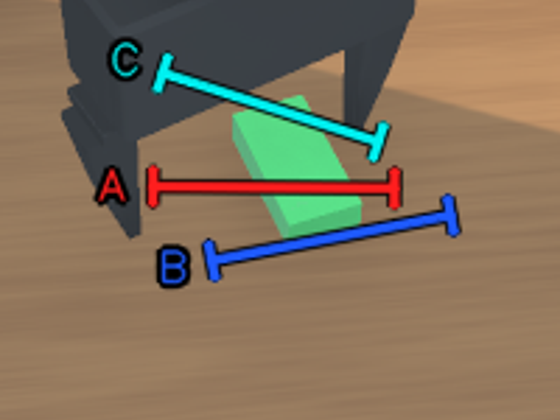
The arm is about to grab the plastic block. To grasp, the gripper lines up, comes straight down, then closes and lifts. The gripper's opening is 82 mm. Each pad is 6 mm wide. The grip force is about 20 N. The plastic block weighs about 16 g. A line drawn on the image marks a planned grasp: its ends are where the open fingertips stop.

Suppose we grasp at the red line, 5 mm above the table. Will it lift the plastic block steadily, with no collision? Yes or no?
Yes
